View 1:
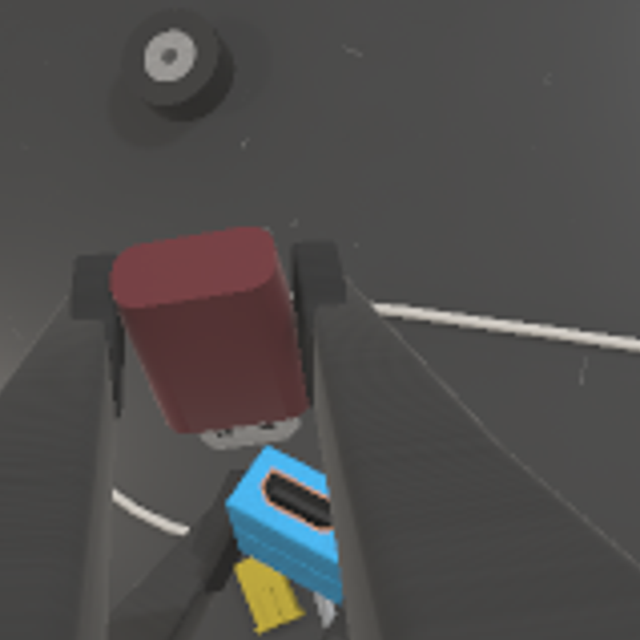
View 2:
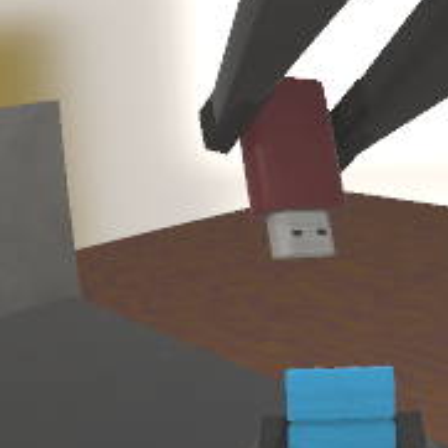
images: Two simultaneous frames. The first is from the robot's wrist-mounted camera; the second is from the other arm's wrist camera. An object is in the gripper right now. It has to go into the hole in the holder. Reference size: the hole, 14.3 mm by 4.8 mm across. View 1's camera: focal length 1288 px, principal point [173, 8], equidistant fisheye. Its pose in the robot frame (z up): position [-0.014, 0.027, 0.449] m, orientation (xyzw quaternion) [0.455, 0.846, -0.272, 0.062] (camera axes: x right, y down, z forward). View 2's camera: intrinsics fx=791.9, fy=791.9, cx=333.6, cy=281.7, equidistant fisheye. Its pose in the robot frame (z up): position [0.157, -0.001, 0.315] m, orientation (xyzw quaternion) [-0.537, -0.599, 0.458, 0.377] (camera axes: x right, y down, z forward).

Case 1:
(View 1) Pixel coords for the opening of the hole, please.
[303, 503]
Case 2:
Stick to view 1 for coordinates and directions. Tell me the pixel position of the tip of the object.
[251, 432]
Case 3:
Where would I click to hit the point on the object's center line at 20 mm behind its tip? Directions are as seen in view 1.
[222, 352]
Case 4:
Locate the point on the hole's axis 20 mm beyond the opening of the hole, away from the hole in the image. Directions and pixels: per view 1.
[294, 451]
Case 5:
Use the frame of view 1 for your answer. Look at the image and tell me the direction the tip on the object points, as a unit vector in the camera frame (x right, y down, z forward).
[0.23, 0.76, 0.60]
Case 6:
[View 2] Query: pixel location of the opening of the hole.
[339, 367]
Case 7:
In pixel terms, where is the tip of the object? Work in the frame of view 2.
[307, 255]
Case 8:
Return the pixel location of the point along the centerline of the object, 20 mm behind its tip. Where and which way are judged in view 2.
[291, 163]
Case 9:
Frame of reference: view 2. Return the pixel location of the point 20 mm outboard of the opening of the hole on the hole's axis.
[336, 271]
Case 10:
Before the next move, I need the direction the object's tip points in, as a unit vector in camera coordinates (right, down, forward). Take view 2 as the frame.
[0.17, 0.98, -0.13]
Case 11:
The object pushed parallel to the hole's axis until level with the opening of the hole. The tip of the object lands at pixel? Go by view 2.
[310, 369]
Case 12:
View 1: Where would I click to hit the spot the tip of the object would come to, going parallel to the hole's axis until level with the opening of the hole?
[265, 495]
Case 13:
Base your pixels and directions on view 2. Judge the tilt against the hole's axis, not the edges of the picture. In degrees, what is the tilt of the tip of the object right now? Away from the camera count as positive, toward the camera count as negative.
-3°
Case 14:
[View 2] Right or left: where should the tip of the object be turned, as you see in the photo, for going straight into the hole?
left
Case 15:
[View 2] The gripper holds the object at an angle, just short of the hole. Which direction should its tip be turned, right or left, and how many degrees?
Left, 8 degrees
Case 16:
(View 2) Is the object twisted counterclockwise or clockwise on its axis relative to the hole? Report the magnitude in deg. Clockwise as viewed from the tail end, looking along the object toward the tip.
37° counterclockwise
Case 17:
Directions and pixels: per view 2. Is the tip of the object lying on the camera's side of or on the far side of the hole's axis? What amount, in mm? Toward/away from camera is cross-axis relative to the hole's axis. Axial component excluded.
1.6 mm to the camera's side
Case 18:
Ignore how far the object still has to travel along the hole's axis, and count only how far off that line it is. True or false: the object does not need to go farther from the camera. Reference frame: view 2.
False
